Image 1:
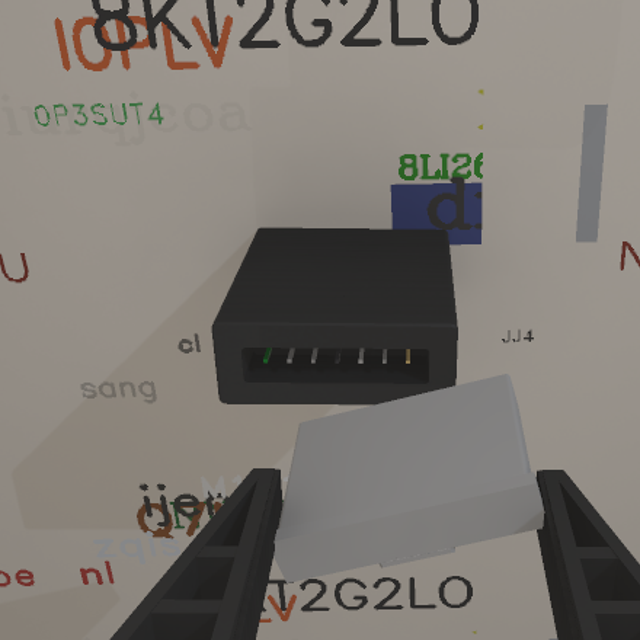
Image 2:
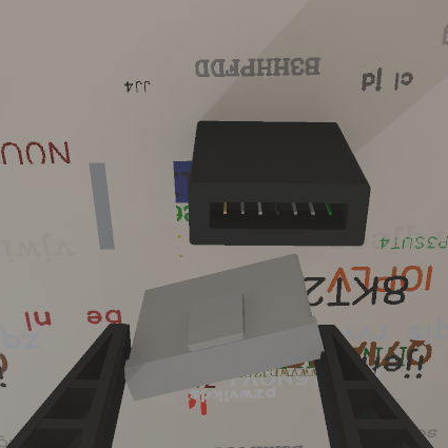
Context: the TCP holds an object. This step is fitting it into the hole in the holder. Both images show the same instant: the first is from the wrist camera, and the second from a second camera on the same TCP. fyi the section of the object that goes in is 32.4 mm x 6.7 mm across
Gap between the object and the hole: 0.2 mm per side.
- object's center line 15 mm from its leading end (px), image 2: (223, 329)
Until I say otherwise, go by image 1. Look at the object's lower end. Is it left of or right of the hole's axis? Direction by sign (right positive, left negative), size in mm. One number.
12.3
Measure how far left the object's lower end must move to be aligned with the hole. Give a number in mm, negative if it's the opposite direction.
12.3
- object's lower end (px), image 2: (223, 284)
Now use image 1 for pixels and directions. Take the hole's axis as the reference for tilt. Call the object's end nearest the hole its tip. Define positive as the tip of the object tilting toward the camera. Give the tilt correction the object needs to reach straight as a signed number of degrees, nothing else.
-2
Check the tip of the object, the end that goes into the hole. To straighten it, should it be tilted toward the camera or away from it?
Away from it
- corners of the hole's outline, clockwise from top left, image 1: (240, 347), (430, 349), (429, 383), (243, 382)
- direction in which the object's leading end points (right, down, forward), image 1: [-0.02, -0.45, 0.89]
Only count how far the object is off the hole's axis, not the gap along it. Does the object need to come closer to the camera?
No.
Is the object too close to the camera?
Yes.
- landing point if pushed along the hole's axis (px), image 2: (224, 232)
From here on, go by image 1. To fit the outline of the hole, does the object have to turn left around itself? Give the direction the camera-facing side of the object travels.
no
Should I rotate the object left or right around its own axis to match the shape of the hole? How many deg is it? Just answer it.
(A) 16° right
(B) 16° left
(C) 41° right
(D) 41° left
A
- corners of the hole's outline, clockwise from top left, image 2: (209, 202), (349, 203), (346, 229), (209, 228)
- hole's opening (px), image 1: (336, 366)
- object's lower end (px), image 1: (408, 415)
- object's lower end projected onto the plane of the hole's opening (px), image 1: (409, 343)
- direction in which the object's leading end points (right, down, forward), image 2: [-0.01, -0.38, 0.92]
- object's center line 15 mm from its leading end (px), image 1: (407, 483)
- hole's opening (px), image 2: (278, 216)
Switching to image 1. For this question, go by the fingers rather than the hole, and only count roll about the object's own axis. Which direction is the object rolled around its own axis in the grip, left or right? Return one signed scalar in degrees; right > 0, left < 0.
-16
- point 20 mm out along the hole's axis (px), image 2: (286, 261)
